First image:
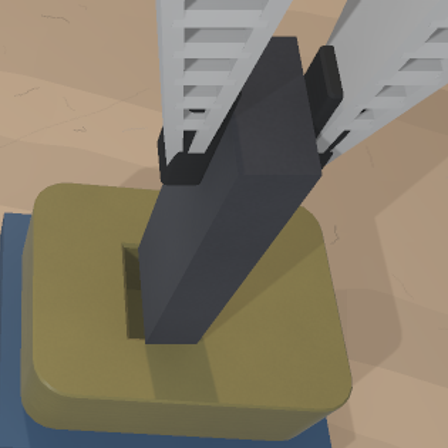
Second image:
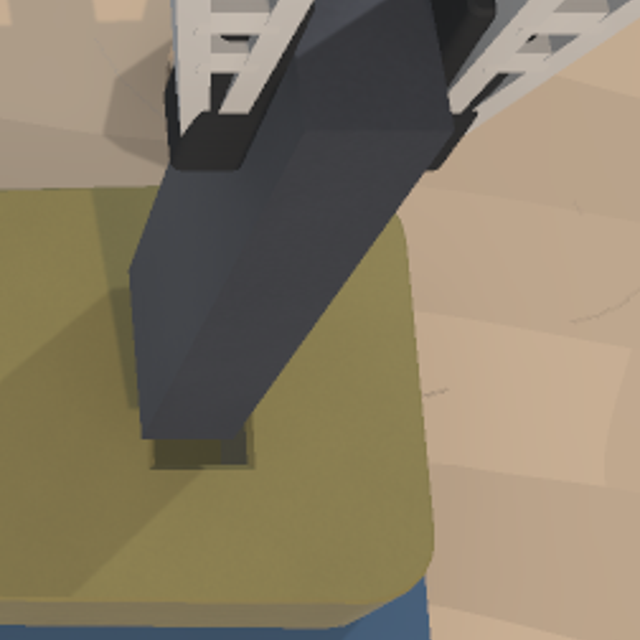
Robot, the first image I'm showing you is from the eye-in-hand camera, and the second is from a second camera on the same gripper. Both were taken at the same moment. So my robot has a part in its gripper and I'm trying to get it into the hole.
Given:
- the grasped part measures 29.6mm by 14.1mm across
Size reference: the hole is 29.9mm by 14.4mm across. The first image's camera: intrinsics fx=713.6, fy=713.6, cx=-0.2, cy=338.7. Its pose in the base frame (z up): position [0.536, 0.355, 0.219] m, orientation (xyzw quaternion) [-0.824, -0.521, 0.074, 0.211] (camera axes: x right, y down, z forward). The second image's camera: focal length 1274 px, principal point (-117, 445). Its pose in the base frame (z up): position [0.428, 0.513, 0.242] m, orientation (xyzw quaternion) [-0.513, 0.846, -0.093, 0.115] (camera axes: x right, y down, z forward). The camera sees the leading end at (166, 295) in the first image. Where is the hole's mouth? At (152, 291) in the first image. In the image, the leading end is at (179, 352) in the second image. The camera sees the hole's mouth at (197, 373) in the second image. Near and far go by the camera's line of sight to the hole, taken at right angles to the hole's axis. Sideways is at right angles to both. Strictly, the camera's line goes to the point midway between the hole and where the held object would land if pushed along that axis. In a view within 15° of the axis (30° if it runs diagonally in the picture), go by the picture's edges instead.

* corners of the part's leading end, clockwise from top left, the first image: (138, 248), (186, 248), (196, 344), (145, 344)
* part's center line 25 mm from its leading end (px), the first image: (188, 254)
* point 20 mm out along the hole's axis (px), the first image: (174, 254)
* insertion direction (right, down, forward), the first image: [-0.10, 0.43, 0.90]
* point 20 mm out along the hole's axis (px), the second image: (216, 328)
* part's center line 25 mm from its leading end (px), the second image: (217, 277)
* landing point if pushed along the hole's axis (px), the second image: (177, 358)
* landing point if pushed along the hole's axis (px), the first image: (163, 300)
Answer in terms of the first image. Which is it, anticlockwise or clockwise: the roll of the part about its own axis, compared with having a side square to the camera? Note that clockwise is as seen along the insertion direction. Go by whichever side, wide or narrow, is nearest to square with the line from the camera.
anticlockwise
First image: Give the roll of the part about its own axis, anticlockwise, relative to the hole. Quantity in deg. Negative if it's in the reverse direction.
2
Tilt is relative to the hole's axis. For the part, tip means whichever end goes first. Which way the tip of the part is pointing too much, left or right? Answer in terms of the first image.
It points too much to the right.
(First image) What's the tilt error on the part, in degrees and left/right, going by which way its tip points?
2° right
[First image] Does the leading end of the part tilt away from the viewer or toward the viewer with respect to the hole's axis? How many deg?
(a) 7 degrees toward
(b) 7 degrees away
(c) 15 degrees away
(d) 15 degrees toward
b
